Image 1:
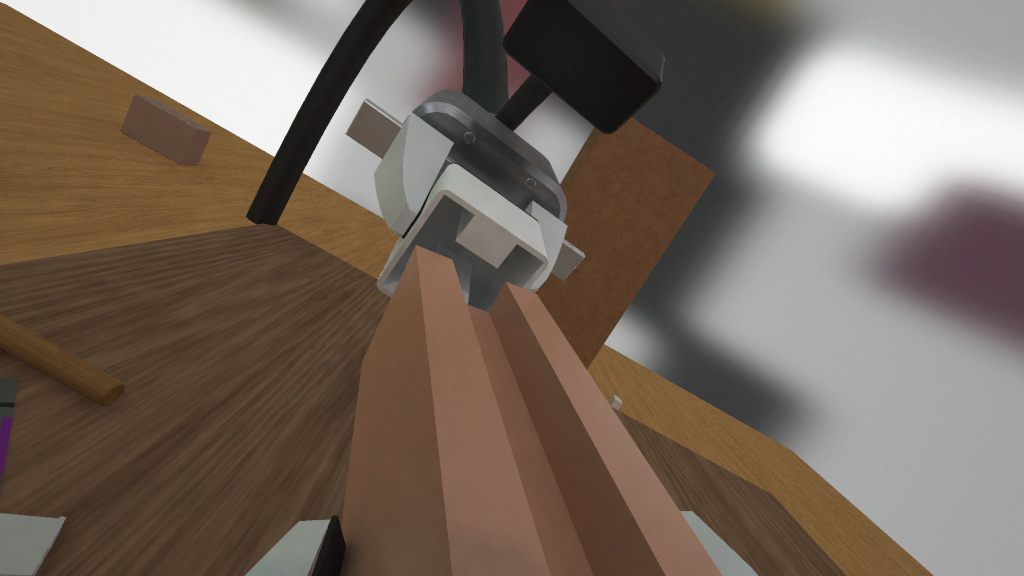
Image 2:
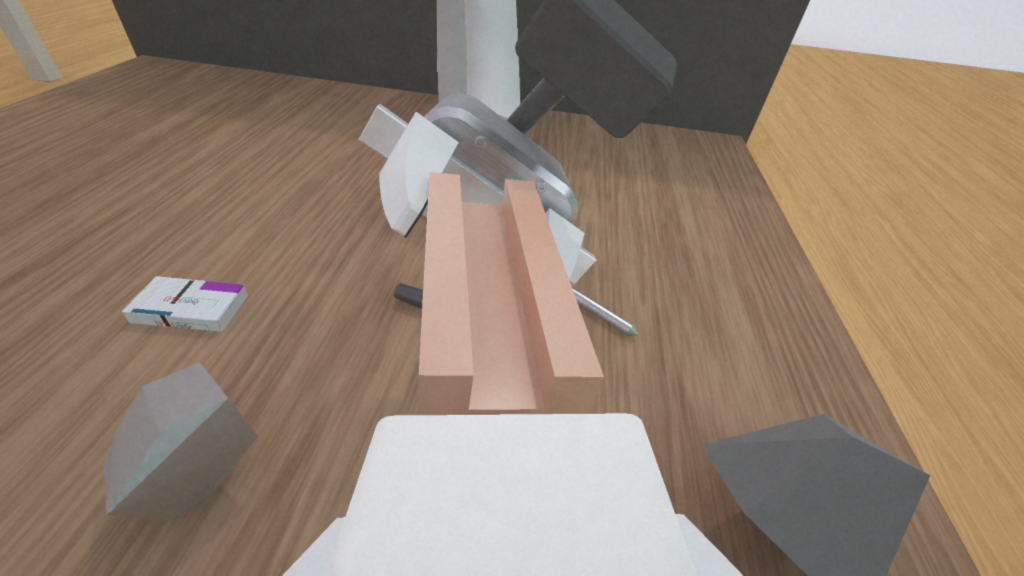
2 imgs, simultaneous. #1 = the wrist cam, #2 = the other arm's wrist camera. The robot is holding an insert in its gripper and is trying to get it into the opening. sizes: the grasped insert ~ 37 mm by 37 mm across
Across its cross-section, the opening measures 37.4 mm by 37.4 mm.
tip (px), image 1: (450, 326)
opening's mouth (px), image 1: (462, 274)
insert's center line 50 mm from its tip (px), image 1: (478, 455)
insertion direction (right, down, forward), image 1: [-0.03, -0.48, 0.88]
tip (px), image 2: (502, 432)
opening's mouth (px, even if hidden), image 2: (510, 503)
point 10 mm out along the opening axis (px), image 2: (510, 457)
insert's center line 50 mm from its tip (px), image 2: (485, 291)
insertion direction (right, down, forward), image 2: [0.01, 0.48, -0.88]
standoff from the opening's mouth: 21.9 mm
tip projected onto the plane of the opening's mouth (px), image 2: (500, 524)
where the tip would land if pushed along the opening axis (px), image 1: (456, 289)

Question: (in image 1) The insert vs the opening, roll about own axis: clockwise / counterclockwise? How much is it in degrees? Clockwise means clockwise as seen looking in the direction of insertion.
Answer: counterclockwise, 8°

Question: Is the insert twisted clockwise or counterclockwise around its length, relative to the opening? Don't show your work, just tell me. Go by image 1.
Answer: counterclockwise

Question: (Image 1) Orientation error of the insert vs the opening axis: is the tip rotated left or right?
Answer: left

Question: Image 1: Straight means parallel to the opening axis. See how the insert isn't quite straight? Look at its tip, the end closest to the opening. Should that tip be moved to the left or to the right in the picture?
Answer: Right

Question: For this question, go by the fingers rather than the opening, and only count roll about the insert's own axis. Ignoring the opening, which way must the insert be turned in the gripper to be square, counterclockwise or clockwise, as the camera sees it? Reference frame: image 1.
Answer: It must be turned counterclockwise in the gripper.

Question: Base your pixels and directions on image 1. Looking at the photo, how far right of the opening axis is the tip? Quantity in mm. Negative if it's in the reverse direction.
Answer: -1.0

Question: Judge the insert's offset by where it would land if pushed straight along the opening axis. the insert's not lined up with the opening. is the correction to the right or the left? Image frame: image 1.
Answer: to the right

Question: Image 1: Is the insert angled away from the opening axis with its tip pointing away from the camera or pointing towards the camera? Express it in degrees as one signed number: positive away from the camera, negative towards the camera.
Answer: 6

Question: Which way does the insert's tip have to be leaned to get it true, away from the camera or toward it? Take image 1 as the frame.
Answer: Toward

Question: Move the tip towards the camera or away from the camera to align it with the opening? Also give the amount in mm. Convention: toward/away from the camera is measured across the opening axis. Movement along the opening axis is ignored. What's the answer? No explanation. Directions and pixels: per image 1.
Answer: towards, 5.9 mm
